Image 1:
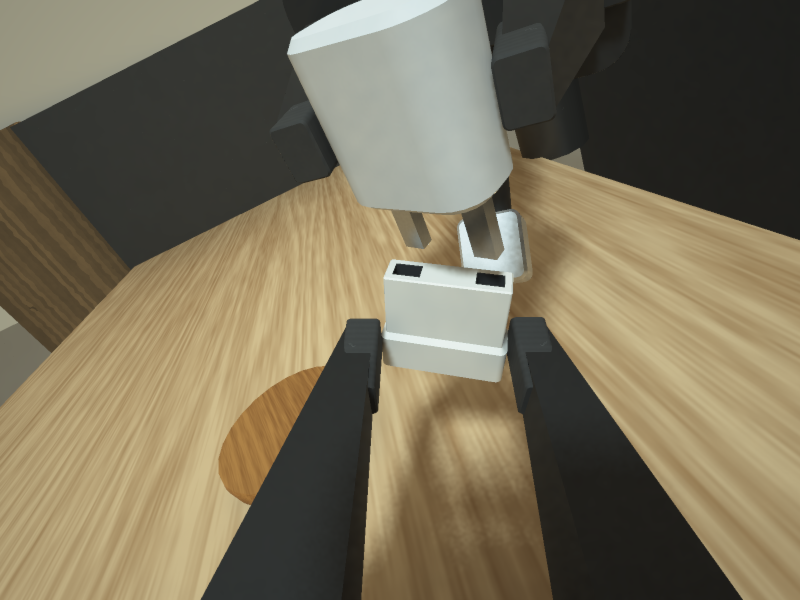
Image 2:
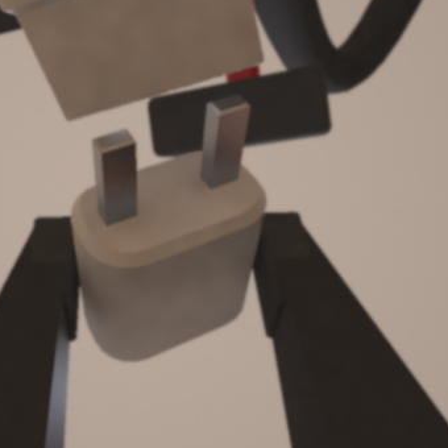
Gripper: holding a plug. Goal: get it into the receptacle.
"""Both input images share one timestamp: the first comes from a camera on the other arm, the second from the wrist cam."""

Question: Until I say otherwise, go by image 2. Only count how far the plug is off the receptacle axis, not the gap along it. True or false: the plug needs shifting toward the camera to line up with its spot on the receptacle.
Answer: False

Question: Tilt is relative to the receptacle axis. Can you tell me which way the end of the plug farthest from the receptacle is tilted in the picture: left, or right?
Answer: Left

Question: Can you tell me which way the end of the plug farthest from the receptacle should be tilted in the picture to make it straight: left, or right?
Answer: Right

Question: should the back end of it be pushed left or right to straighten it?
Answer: right

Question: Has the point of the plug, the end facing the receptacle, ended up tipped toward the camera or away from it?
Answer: Toward the camera

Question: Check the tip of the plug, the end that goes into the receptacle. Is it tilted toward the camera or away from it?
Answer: Toward the camera
